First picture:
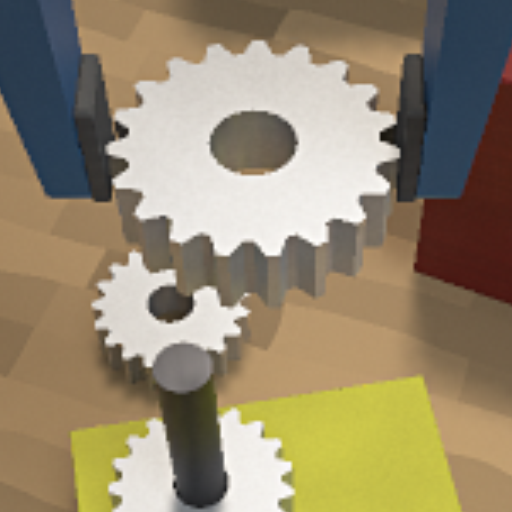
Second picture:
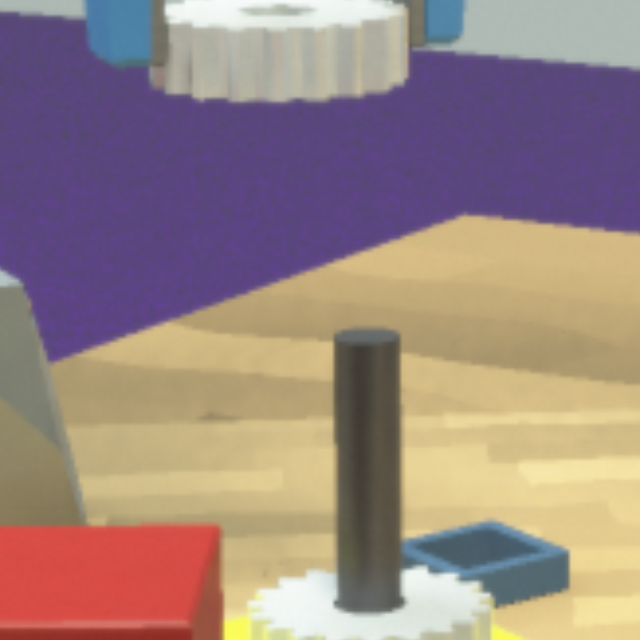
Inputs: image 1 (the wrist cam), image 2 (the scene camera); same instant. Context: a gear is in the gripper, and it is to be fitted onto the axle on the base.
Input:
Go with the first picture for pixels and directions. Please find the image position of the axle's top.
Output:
(182, 367)

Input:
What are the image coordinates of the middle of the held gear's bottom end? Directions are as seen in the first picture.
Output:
(256, 198)

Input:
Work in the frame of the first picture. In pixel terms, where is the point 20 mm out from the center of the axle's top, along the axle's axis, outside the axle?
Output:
(170, 292)

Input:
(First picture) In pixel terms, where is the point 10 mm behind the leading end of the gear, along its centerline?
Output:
(253, 143)

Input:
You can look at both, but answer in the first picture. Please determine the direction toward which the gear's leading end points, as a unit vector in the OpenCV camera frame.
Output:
[0.00, 0.46, 0.89]

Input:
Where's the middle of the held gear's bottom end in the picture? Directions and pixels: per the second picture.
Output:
(278, 80)

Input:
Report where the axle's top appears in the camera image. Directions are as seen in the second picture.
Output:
(367, 335)

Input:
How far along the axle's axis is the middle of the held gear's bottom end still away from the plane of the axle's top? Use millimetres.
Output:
39.7 mm

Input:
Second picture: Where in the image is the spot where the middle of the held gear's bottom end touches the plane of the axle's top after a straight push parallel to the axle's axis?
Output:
(282, 346)

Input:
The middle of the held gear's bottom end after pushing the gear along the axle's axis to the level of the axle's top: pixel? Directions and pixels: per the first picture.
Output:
(263, 364)

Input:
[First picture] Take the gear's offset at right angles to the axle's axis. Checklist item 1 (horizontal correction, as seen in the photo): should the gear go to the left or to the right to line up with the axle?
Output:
Left
